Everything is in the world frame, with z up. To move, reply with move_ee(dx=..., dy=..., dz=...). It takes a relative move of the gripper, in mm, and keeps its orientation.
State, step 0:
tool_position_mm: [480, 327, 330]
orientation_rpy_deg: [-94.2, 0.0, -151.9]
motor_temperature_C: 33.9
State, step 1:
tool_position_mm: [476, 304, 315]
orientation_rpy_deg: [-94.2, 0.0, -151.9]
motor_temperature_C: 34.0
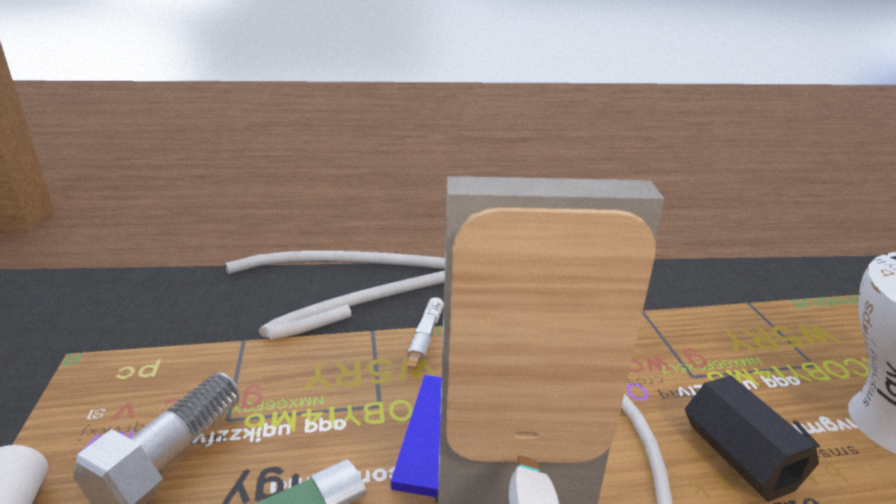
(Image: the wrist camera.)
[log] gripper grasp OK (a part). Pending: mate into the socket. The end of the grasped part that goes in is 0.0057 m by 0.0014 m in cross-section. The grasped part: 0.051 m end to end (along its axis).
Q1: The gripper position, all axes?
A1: [476, 304, 315]

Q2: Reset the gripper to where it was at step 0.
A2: move_ee(dx=4, dy=23, dz=15)
